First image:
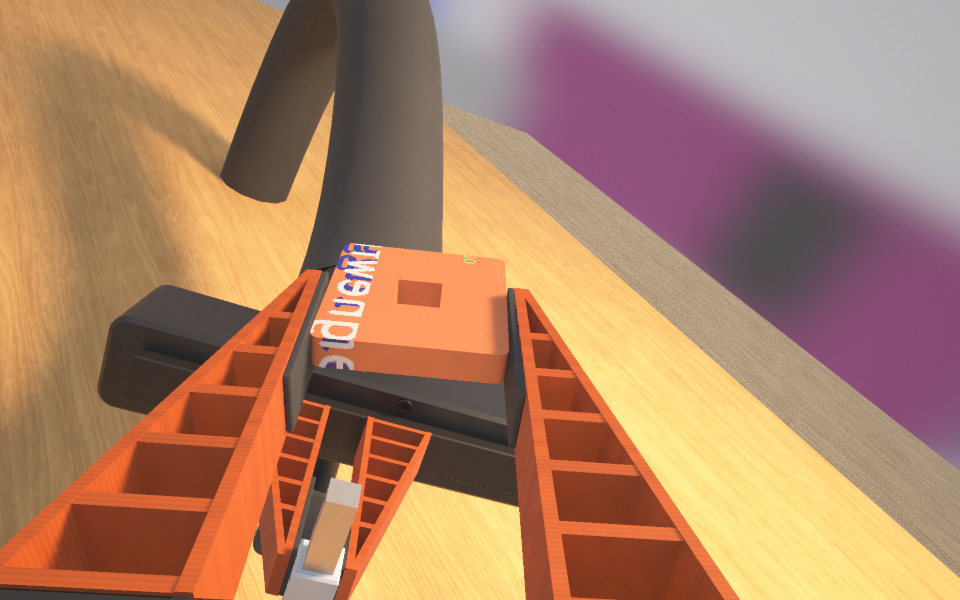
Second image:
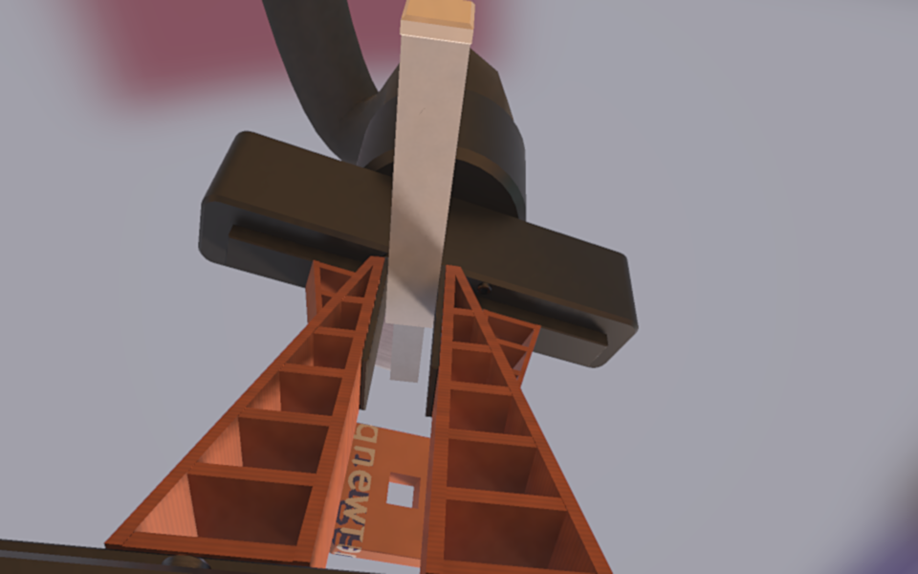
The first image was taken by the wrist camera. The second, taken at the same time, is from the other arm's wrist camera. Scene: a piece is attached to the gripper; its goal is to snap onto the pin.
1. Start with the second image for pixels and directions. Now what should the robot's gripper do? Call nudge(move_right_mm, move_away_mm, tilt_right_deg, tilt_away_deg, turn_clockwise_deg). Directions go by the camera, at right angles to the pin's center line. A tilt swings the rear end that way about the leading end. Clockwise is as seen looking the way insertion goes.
nudge(-2.9, 10.5, 14, -6, -1)

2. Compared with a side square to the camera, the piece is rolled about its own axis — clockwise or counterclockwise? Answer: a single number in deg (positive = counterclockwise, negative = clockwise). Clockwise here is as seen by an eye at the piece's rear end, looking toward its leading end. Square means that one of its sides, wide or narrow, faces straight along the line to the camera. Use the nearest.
-30
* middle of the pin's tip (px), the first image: (344, 492)
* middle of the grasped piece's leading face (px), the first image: (416, 321)
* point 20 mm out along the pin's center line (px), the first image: (370, 418)
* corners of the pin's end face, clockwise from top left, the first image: (331, 477), (362, 485), (358, 508), (325, 500)
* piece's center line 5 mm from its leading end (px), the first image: (418, 300)
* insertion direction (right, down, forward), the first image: [-0.34, 0.84, 0.42]
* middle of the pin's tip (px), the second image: (405, 370)
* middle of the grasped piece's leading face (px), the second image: (404, 490)
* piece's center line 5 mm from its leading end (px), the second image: (399, 496)
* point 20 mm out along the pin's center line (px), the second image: (400, 418)
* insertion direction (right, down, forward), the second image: [0.12, -0.73, -0.68]
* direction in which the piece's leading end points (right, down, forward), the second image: [0.35, -0.61, -0.71]
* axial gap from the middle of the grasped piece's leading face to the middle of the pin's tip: 37.8 mm
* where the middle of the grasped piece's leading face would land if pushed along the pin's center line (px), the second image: (413, 407)
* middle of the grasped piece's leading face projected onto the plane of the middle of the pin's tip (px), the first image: (364, 462)
